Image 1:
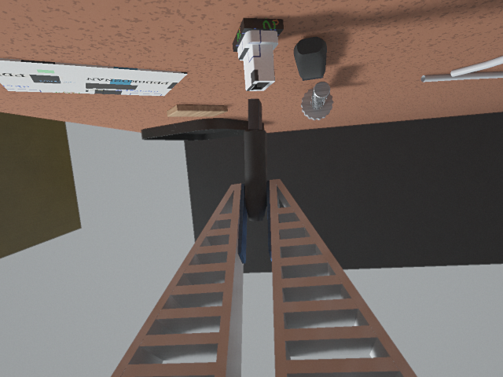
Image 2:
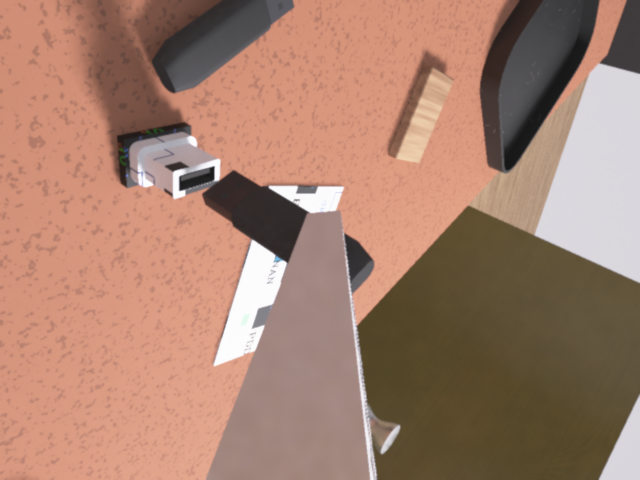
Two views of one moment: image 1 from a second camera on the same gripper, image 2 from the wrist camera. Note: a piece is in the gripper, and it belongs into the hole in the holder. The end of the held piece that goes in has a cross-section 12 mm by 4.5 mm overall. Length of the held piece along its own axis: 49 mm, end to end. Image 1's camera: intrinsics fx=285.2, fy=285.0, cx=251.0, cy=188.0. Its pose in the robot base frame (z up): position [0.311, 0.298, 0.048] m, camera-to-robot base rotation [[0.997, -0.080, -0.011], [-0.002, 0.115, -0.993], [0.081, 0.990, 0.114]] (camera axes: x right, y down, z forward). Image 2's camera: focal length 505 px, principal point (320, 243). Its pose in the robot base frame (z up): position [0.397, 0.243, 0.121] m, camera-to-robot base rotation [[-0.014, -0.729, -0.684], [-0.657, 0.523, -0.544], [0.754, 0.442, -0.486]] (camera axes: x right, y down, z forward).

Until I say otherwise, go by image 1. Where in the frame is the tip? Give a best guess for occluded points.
(255, 101)

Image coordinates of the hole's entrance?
(259, 86)

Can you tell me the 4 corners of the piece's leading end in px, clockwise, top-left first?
(247, 98), (259, 98), (261, 103), (251, 103)

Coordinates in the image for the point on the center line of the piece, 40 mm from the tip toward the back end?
(256, 197)

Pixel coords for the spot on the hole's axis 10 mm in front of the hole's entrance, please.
(261, 111)

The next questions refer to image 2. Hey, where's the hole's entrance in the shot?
(197, 178)

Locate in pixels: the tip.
(219, 186)

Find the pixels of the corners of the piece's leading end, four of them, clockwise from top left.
(200, 193), (233, 168), (236, 180), (204, 205)

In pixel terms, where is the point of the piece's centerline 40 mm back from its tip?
(331, 258)

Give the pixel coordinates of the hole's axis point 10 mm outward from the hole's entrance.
(221, 192)

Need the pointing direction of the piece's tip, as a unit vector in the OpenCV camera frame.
[-0.76, -0.48, 0.43]

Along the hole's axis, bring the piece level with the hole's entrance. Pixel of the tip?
(207, 179)

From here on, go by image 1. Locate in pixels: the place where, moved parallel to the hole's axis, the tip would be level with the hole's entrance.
(254, 88)

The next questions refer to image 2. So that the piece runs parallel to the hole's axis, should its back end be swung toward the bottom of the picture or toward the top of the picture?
Up

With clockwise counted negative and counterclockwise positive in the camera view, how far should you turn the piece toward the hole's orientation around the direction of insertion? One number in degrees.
-21°

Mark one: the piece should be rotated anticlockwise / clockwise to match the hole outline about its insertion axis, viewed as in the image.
clockwise

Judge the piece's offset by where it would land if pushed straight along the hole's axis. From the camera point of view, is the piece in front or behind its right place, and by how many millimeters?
Behind, 4 mm

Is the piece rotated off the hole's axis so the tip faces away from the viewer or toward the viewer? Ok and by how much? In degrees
Toward, 3°

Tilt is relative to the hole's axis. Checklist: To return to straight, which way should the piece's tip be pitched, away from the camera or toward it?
The tip should be pitched 3° away from the camera.

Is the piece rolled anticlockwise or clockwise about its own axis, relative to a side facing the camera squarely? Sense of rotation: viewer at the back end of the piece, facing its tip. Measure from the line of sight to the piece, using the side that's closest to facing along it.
Clockwise
